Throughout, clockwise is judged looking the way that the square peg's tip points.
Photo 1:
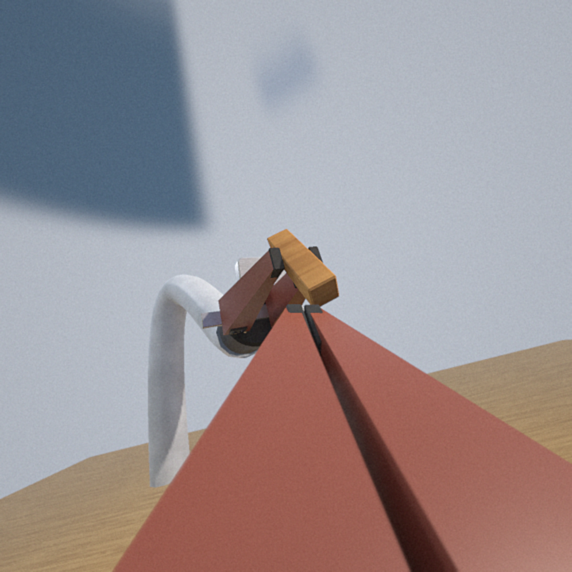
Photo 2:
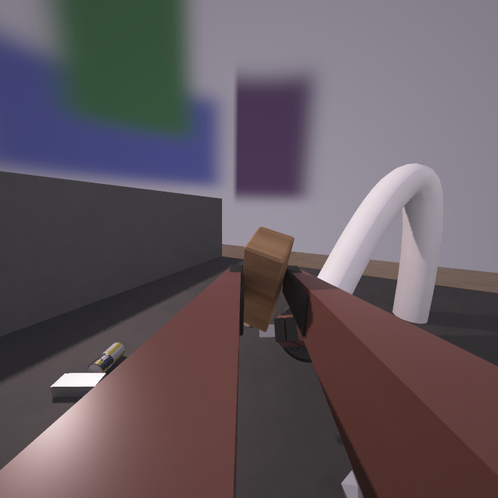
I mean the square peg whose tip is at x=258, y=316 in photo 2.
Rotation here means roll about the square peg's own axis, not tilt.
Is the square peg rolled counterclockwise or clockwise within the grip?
Clockwise
